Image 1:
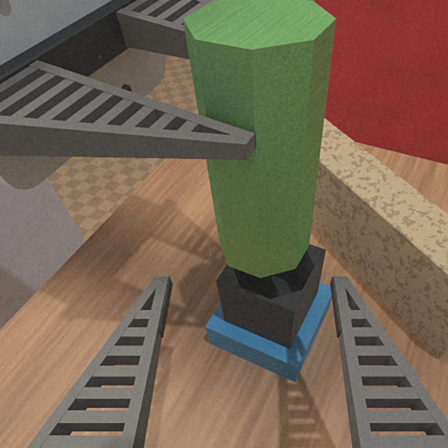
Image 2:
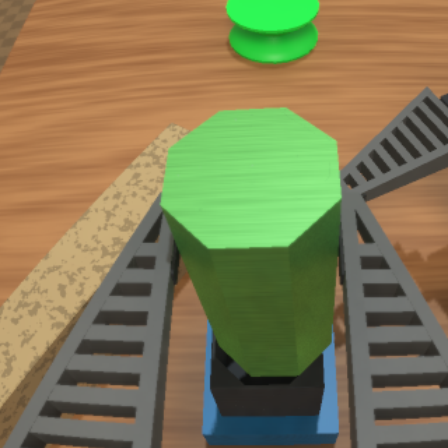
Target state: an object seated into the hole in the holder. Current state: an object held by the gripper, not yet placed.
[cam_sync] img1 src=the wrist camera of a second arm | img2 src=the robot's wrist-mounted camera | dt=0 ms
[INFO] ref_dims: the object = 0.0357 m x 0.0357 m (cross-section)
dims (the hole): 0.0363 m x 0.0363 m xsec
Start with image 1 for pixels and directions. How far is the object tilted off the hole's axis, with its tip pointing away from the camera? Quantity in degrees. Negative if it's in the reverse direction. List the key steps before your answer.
If it were straight, the object would be seen about 42° from end-on
It's seen about 45° from end-on
Its upper end leans 45 - 42 = 3° further from the camera, so its tip points nearer to the camera
=> -3

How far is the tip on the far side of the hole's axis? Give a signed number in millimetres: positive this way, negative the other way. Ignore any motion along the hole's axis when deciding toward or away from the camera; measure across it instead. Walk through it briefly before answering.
Image 1: tip at (264, 243), hole at (272, 264)
Image 2: tip at (275, 323), hole at (266, 336)
Let g be the gap along the axis, d the offset away from image 1's camera, and s the offset to the right in image 1
s ≈ -3.8 mm
In image 1 it looks 8.9 mm out along the axis: 0.63 g + 0.78 d + 0.01 s = 8.9
In image 2 it looks 3.0 mm across the axis (right is positive): -0.93 d - 0.36 s = 3.0
Solving: g = 16.4 mm, d = -1.8 mm
=> -1.8

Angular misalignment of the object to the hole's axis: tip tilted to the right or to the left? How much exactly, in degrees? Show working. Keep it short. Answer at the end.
Tip at (264, 243)
50 mm back along its center line: (261, 129)
If it were straight, that would be at (262, 133)
The difference has a component of 1.1 px to the left
At about 3.19 px/mm, that's 1.1 / 3.19 = 0.3 mm
Its upper end leans asin(0.3 / 50) = 0° that way
=> 0°
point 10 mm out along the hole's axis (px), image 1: (272, 249)
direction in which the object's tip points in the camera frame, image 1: [0.02, 0.59, 0.81]
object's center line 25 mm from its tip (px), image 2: (269, 289)
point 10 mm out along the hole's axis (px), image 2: (265, 324)
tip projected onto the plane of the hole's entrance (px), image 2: (276, 342)
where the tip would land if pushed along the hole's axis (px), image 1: (264, 267)

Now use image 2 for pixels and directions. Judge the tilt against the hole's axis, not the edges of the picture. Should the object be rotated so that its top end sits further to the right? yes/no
yes

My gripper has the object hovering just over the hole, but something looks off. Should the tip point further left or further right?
Further left.
